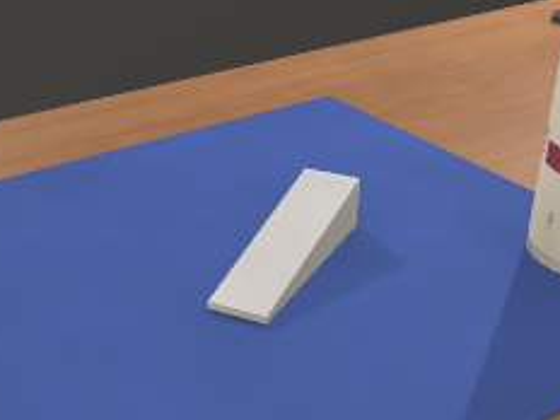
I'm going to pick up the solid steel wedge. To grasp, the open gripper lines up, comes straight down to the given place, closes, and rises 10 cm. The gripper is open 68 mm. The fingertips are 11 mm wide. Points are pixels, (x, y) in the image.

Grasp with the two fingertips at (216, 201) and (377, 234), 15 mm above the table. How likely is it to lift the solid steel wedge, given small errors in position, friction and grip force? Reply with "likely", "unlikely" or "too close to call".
too close to call
